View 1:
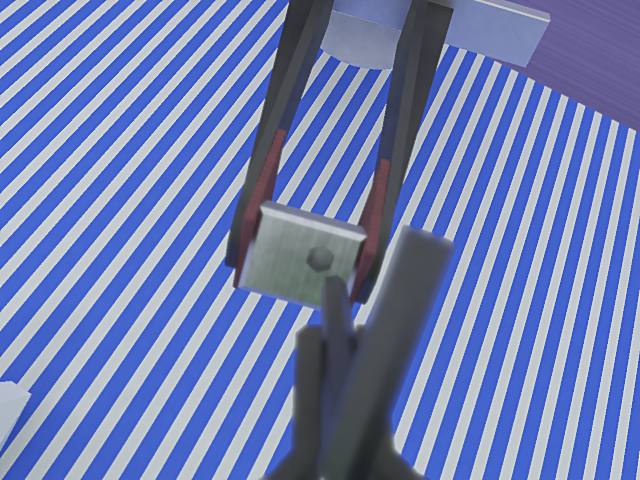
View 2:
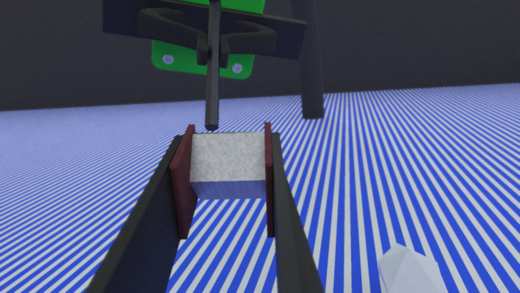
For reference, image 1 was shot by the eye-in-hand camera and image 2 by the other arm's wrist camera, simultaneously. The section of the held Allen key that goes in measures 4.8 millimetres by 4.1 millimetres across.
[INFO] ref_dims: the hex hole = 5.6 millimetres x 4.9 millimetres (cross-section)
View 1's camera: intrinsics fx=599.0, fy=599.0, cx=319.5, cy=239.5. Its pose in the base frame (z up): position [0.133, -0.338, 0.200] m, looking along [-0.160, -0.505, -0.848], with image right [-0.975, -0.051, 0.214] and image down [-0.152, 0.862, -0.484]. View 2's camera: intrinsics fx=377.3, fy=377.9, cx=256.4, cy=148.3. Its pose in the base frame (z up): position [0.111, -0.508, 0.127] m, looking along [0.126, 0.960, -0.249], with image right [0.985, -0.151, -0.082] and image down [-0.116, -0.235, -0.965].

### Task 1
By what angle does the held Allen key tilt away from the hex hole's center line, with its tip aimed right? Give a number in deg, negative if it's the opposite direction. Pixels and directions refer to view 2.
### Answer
1
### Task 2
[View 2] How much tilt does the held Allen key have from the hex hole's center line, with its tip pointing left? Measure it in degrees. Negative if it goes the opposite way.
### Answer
-1
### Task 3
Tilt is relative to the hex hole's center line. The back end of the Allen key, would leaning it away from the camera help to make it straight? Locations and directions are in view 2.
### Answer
No
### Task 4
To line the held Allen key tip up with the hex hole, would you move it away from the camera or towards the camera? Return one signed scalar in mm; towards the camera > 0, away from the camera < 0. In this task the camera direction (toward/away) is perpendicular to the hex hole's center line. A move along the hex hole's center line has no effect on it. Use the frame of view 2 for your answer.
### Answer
3.6
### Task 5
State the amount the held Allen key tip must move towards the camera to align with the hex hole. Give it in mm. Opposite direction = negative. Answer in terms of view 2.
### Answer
3.6
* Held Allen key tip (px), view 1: [333, 286]
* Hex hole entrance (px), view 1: [320, 259]
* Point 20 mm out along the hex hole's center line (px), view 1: [319, 281]
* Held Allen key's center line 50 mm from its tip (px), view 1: [345, 412]
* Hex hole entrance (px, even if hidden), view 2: [220, 140]
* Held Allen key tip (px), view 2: [211, 128]
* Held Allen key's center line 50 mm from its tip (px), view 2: [214, 15]
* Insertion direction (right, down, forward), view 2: [0.01, 0.90, -0.43]
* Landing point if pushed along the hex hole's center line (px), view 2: [210, 144]
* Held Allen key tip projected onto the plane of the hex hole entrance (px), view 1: [333, 279]
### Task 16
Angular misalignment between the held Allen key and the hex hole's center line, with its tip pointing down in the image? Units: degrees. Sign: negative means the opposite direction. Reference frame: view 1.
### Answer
-2
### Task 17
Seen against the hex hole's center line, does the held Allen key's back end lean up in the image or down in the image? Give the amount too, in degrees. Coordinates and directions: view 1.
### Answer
Down, 2 degrees
